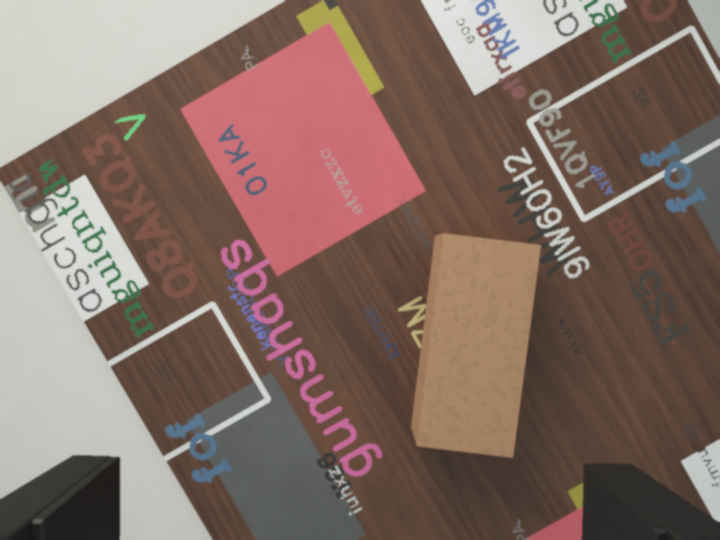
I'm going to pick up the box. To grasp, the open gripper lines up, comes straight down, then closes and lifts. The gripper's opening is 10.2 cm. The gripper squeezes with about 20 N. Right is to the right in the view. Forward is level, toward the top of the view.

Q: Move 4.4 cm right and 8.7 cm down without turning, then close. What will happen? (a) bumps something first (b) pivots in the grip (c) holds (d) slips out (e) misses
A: c
